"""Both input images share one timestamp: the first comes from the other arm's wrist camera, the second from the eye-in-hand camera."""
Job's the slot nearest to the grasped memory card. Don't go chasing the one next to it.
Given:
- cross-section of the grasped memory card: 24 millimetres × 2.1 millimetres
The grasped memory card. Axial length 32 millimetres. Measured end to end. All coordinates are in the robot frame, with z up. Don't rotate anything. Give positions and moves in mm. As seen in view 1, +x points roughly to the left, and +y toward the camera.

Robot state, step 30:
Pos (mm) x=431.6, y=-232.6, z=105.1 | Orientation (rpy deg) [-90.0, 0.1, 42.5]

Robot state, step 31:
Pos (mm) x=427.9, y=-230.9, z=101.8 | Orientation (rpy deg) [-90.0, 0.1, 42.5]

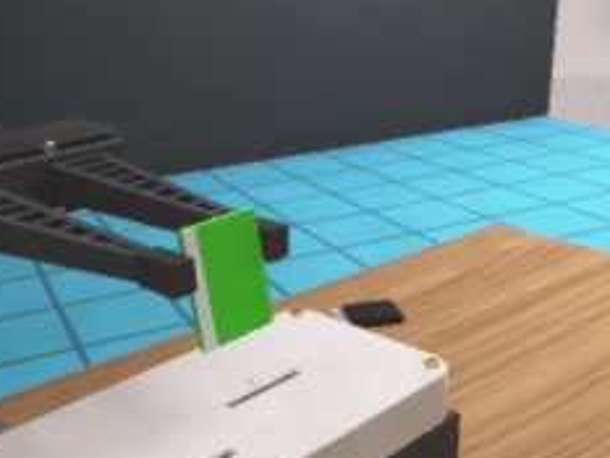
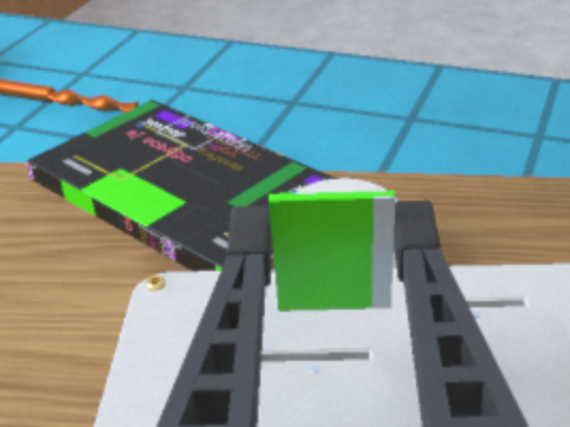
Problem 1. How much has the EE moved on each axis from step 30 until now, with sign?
x=-3.7, y=1.7, z=-3.3
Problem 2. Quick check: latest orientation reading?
[-90.0, 0.1, 42.5]
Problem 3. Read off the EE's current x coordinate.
427.9
